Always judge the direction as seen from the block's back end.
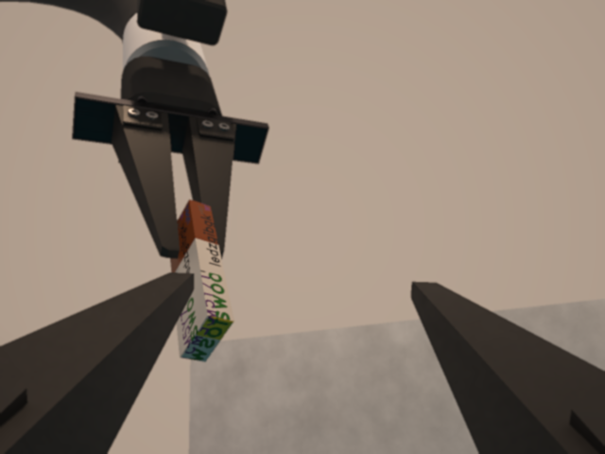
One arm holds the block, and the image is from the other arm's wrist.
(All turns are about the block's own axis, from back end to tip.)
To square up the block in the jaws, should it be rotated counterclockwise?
No
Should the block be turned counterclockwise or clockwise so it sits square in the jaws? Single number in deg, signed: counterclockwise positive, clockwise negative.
-15
